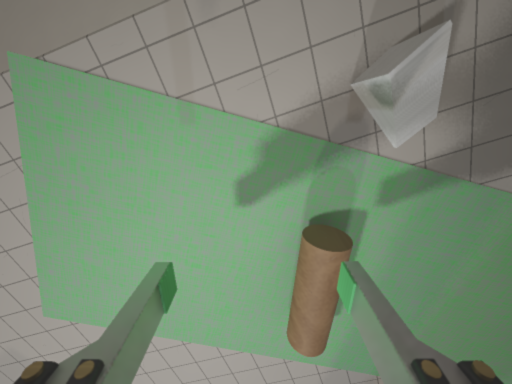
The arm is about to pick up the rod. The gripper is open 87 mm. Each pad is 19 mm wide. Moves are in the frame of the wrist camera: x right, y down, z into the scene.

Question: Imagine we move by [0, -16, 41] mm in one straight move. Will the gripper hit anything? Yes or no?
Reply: Yes

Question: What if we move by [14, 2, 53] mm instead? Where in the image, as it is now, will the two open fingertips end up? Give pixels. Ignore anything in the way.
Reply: [218, 252] and [329, 251]

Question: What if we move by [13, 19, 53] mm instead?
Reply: [217, 273] and [328, 272]

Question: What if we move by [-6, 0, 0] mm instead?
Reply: [164, 275] and [328, 275]

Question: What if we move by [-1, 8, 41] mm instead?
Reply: [196, 264] and [315, 263]
